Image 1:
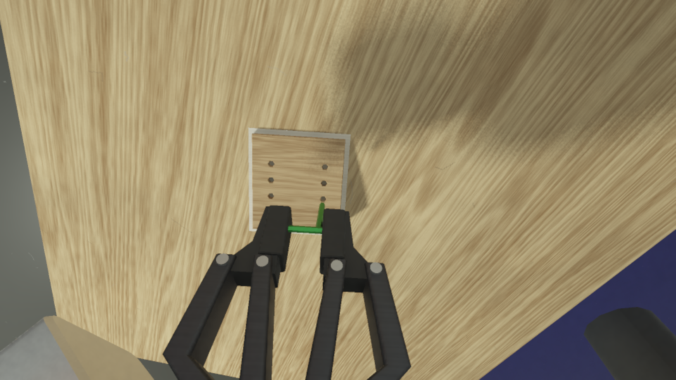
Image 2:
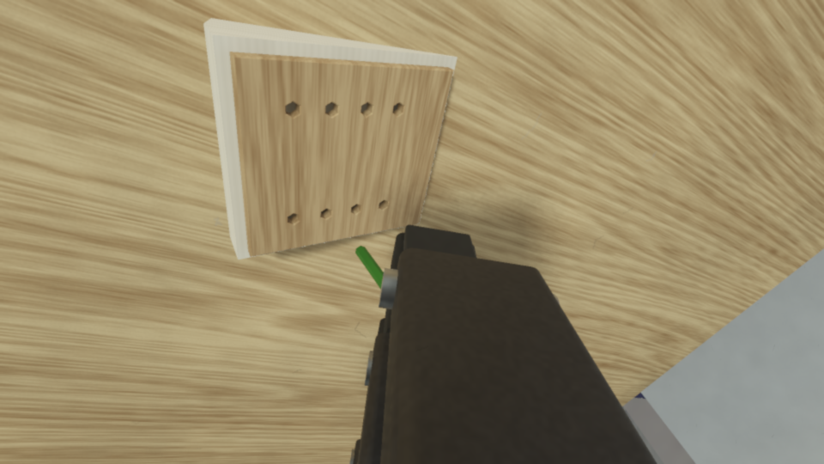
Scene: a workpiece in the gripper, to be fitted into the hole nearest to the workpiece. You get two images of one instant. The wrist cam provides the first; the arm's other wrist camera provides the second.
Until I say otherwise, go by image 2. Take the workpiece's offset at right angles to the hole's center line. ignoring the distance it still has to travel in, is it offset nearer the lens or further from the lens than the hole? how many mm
further from the lens, 1.4 mm

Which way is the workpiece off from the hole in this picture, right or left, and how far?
Right, 2.0 mm

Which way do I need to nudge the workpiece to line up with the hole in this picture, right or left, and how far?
Left, 2.0 mm
